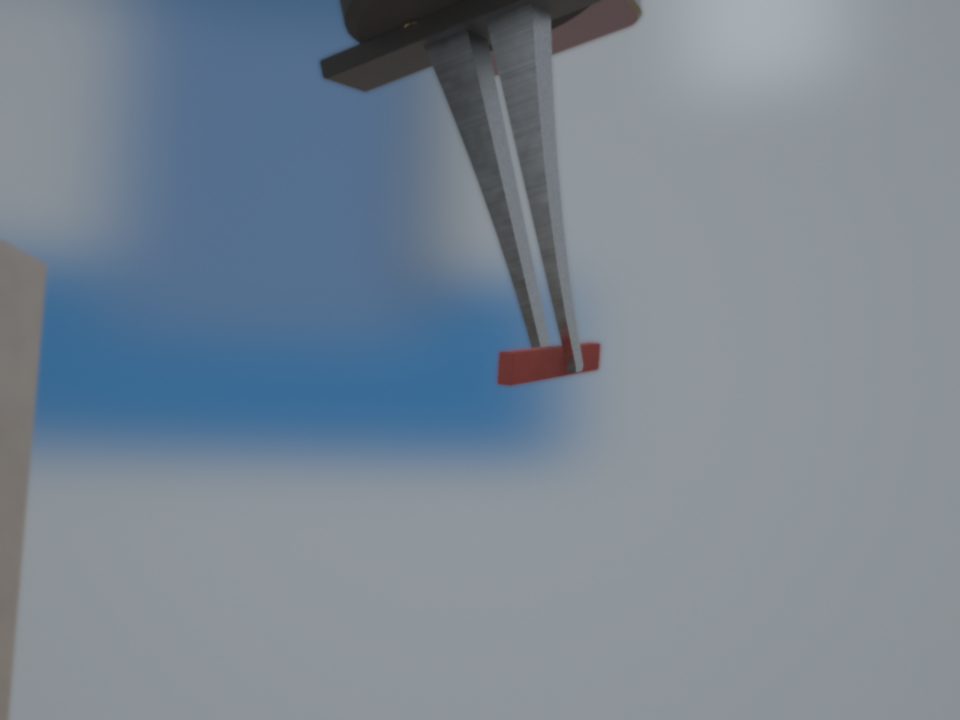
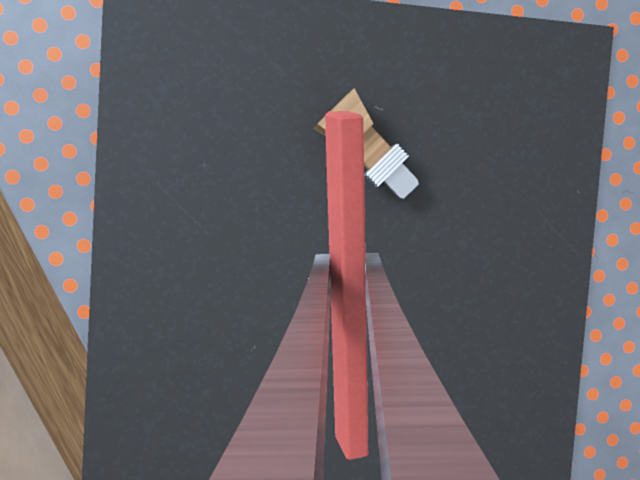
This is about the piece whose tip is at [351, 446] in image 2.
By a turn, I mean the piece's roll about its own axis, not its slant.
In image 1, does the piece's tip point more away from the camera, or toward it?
Toward

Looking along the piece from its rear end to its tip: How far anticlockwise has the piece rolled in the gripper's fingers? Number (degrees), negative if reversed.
17

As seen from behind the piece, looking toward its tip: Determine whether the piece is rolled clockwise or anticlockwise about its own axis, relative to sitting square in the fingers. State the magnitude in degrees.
Anticlockwise, 17 degrees

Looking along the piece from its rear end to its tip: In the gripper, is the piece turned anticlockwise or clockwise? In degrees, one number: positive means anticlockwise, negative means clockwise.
17

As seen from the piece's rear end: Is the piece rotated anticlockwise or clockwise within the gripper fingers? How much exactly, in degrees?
Anticlockwise, 17 degrees
